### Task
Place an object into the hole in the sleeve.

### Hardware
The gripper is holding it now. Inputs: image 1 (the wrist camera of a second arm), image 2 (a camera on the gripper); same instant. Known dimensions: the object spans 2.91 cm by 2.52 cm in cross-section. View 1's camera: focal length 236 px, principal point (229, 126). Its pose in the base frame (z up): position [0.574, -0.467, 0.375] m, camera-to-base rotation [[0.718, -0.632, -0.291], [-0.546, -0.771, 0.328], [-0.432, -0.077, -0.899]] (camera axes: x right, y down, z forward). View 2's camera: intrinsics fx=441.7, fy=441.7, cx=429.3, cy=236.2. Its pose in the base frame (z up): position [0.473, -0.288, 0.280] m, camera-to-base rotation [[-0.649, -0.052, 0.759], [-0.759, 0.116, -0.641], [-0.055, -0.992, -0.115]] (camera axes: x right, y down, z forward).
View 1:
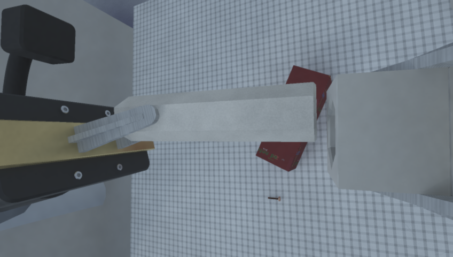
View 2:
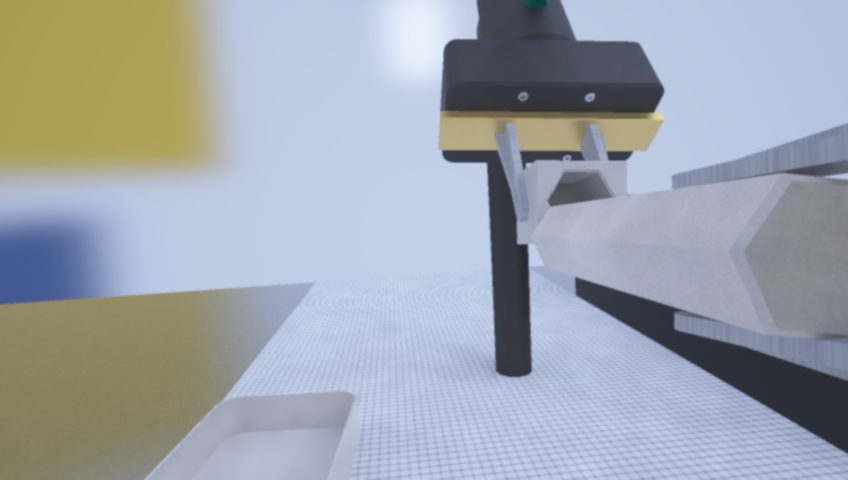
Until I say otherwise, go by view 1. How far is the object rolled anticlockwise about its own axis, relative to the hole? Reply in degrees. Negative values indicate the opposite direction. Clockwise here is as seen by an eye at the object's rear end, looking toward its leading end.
-5
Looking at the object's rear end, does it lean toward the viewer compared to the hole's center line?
no
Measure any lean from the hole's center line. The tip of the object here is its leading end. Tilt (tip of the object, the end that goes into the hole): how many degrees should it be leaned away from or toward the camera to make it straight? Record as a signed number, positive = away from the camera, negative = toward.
3°
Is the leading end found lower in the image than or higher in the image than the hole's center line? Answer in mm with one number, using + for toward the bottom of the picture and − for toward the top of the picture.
-8.7
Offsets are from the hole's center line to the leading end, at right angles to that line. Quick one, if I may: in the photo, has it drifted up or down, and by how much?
Up, 8.7 mm
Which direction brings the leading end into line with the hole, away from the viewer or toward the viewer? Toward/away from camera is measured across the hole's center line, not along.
toward
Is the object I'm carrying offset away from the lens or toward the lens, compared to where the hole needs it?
It's offset away from the lens.
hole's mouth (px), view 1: (330, 131)
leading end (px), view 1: (316, 112)
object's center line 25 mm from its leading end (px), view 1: (265, 113)
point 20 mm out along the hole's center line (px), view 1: (281, 131)
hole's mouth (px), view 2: (582, 201)
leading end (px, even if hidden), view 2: (564, 238)
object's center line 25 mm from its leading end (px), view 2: (588, 240)
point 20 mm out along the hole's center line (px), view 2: (601, 195)
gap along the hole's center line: 4.7 mm
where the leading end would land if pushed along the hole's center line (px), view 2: (560, 238)
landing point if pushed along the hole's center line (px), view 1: (326, 111)
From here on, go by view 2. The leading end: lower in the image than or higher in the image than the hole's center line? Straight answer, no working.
lower
